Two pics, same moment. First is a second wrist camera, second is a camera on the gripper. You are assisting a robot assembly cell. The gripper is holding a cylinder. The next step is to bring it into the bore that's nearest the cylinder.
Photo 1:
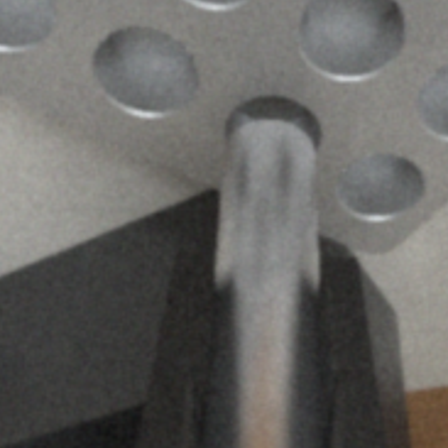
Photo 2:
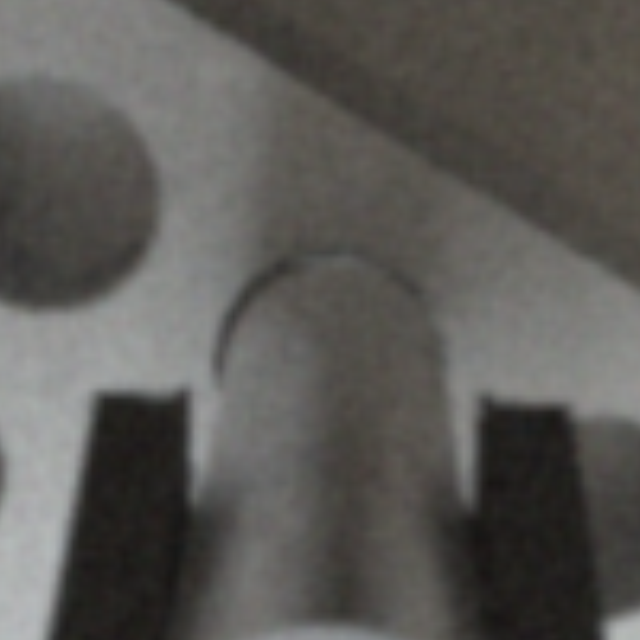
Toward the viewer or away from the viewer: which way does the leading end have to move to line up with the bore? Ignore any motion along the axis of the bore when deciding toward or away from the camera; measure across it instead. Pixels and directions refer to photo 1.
Toward
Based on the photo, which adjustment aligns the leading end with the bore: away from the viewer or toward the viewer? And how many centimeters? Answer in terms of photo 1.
Toward, 0.1 cm
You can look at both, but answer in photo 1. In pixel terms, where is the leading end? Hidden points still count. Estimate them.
(269, 155)
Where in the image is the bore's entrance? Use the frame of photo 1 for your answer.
(272, 136)
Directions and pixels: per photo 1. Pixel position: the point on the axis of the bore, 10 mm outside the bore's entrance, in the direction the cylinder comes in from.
(272, 166)
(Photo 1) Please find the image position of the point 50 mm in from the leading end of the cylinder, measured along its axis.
(265, 340)
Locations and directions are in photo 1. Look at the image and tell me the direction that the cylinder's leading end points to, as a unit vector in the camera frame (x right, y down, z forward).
[-0.02, -0.79, 0.61]
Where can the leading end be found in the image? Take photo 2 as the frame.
(335, 371)
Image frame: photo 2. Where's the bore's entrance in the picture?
(329, 364)
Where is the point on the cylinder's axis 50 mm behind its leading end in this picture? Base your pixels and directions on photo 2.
(330, 580)
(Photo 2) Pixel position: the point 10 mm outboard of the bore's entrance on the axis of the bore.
(328, 396)
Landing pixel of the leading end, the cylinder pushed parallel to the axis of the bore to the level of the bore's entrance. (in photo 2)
(335, 355)
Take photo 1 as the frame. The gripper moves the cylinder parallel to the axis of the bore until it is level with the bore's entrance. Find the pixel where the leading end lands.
(270, 139)
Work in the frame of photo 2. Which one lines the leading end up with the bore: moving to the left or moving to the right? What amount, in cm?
Left, 0.1 cm
